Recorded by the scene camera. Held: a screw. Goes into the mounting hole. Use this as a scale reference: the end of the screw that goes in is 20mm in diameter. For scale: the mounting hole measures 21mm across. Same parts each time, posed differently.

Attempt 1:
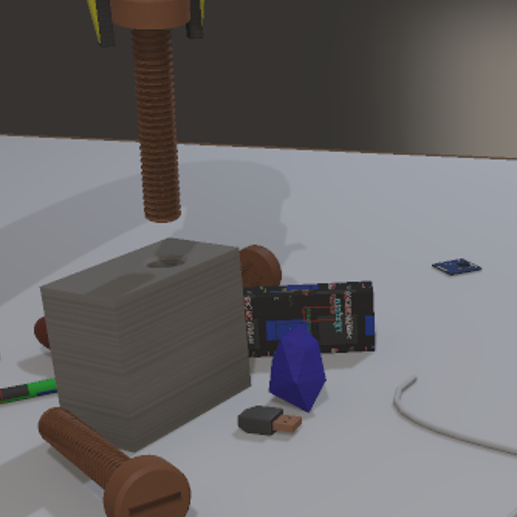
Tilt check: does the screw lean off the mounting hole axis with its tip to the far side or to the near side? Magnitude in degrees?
10° to the far side
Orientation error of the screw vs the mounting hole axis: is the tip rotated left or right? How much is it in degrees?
3° left

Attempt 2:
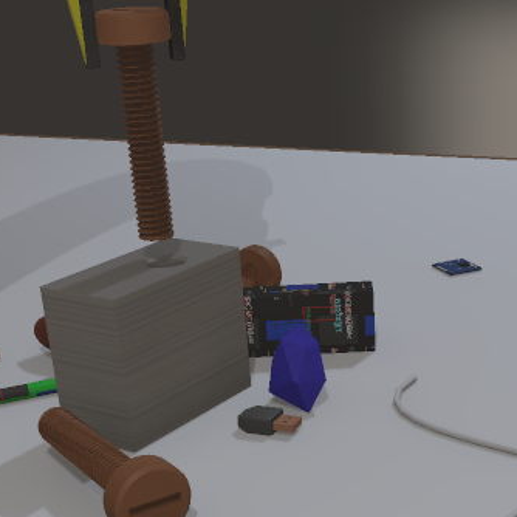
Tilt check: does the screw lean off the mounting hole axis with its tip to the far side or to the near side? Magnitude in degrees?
1° to the far side
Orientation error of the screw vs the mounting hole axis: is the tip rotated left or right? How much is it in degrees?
0°

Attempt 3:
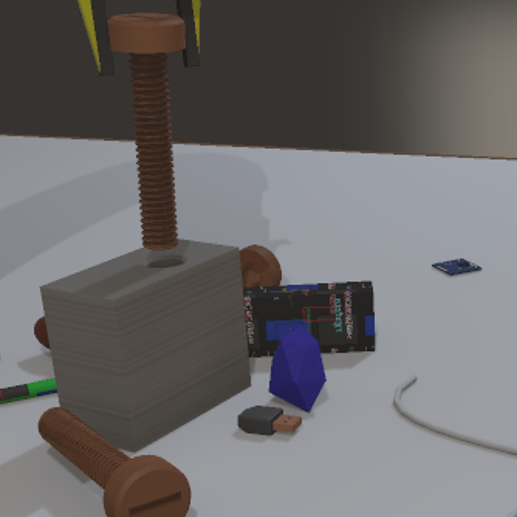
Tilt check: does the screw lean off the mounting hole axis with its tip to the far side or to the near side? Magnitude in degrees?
2° to the far side
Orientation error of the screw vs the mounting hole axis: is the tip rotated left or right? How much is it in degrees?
3° left

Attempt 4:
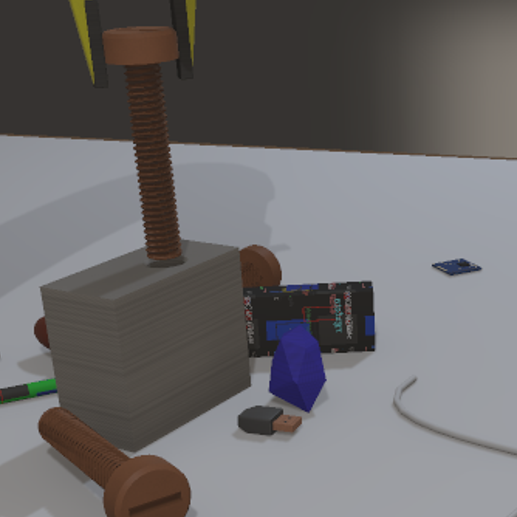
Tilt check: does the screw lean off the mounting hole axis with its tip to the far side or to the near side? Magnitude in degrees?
0°
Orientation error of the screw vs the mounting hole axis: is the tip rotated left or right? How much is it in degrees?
0°

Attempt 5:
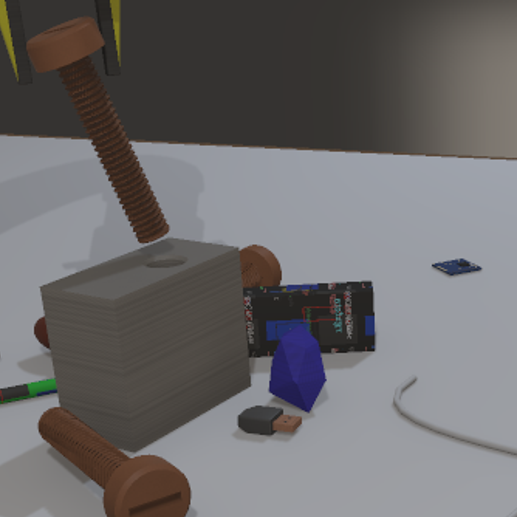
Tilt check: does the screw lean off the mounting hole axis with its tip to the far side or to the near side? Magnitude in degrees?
3° to the far side
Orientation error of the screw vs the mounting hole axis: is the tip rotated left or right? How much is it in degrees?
18° right

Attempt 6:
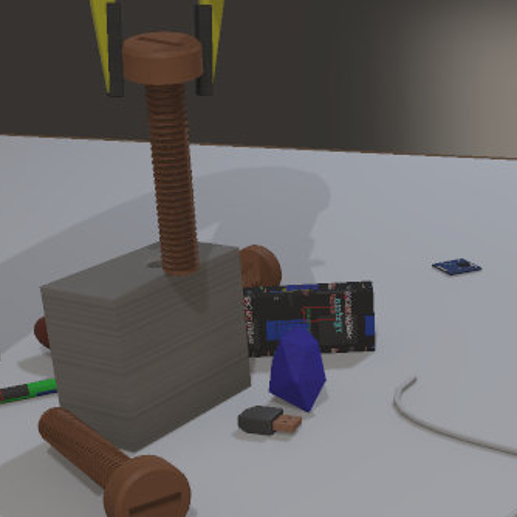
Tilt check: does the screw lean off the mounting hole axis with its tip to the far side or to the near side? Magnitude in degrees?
9° to the far side
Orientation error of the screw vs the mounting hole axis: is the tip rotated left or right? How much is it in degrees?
1° left
